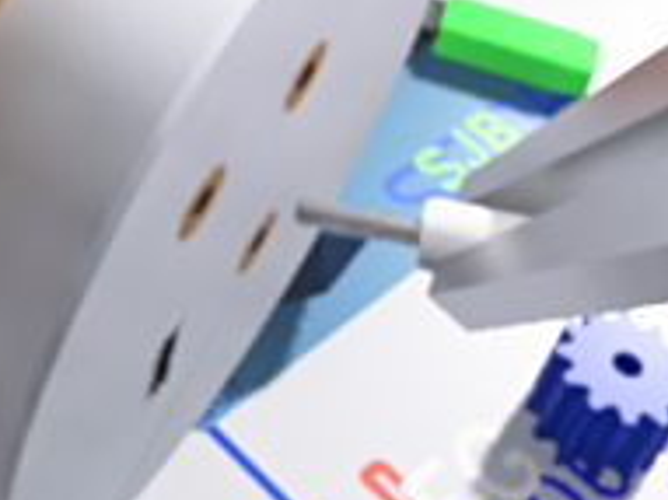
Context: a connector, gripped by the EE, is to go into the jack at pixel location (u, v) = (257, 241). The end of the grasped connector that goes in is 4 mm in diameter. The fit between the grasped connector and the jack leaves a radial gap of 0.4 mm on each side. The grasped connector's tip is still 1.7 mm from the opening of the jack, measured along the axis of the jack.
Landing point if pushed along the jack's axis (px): (287, 204)
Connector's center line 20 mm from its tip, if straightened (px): (425, 282)
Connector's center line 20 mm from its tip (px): (440, 237)

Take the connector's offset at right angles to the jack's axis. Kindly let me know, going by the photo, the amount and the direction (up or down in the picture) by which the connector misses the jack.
Up, 7 mm
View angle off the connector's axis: 78 degrees

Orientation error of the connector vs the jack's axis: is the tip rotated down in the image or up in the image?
Down

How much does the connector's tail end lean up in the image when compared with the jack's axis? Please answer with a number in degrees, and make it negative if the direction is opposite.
19
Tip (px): (297, 210)

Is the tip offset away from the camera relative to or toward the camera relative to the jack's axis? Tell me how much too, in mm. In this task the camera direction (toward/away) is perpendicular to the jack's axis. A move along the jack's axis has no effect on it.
Hard to tell from this view: probably between 1 mm away and 13 mm away. I'd look again from closer, or from another side.
